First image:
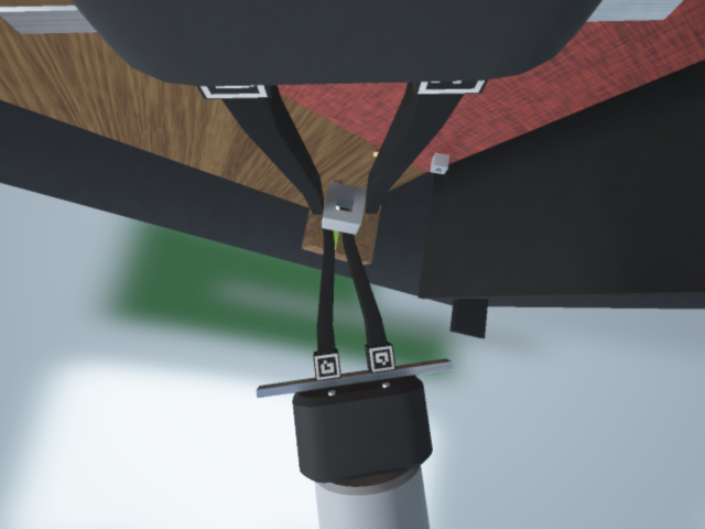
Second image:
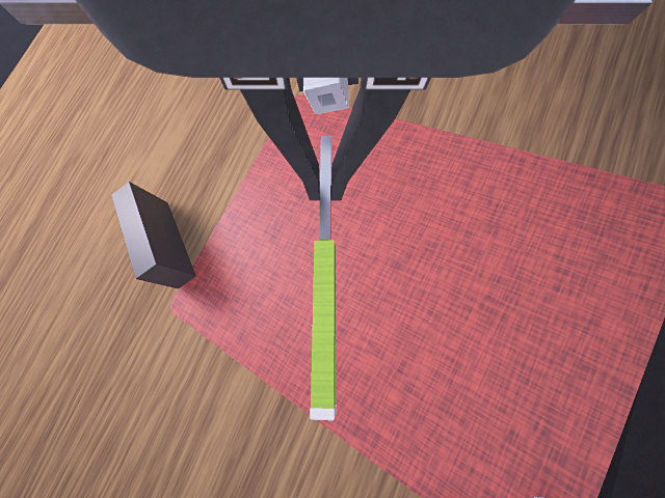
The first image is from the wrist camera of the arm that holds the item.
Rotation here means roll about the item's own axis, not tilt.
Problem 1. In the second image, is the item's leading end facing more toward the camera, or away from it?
Toward
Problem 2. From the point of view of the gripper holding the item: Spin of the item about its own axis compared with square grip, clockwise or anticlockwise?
Clockwise
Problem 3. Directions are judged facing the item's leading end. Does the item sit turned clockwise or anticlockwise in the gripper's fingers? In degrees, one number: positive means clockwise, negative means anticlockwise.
-10.9
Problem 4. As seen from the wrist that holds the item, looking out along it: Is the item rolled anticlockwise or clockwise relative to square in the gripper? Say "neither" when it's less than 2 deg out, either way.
Clockwise
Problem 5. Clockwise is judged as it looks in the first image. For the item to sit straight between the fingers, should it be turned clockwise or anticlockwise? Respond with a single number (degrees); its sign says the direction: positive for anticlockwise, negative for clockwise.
+10.9
